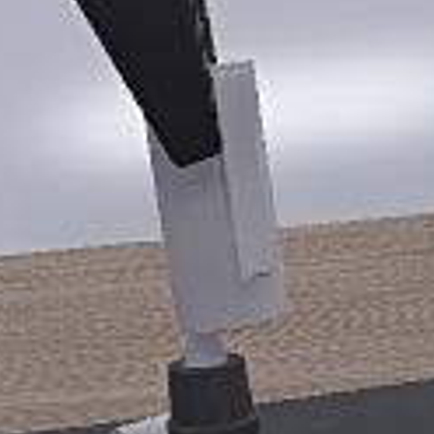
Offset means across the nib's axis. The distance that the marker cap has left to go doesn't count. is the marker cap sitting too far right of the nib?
yes
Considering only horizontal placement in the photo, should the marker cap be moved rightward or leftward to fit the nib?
It should be moved leftward.
